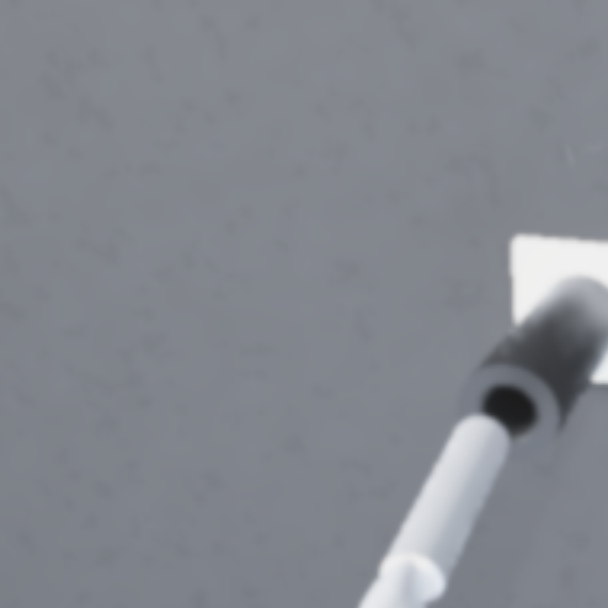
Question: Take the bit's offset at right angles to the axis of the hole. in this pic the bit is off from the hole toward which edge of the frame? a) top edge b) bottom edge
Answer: a

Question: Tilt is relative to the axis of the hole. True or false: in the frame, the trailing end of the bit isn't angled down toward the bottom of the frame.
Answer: False

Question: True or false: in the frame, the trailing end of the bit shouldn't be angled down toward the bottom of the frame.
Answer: True
